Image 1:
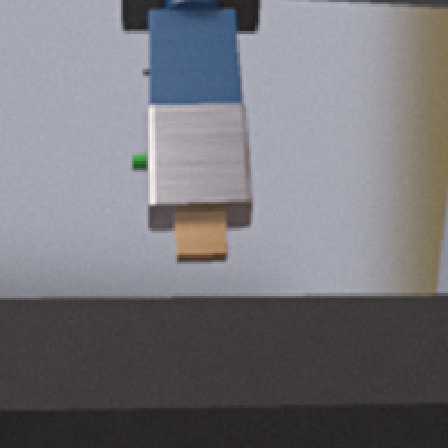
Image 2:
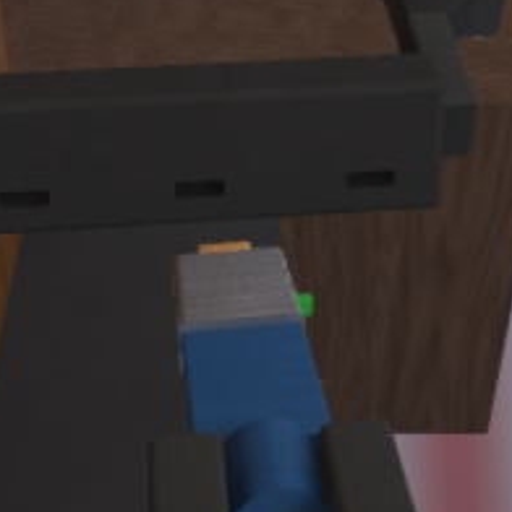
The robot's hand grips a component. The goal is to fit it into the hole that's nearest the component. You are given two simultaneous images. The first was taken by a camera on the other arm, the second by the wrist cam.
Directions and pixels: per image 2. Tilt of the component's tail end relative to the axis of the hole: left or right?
right
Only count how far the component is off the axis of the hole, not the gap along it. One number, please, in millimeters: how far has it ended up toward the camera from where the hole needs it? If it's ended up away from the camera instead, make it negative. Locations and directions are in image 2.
-2.7 mm
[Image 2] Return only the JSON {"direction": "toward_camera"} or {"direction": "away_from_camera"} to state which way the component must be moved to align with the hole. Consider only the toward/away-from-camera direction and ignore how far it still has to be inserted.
{"direction": "toward_camera"}
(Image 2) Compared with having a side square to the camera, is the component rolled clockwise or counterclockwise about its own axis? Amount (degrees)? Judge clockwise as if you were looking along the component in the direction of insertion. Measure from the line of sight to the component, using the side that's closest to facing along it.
clockwise, 9 degrees
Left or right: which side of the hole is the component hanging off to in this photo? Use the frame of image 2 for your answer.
right
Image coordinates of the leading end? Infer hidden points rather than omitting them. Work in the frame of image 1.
[202, 258]
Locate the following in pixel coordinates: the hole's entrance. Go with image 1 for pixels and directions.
[224, 359]
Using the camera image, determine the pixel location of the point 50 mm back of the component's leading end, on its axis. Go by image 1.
[192, 35]
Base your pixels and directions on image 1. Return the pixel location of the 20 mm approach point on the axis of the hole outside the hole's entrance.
[221, 241]
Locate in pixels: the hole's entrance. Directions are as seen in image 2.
[199, 189]
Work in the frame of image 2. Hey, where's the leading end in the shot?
[223, 250]
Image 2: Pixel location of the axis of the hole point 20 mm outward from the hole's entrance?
[205, 242]
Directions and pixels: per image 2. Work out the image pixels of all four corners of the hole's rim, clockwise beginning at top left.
[174, 182], [224, 179], [224, 195], [174, 198]
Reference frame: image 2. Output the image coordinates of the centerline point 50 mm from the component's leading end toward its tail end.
[261, 436]
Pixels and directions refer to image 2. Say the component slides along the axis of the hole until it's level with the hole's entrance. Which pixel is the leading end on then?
[217, 200]
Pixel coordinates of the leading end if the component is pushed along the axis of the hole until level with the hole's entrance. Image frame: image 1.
[202, 368]
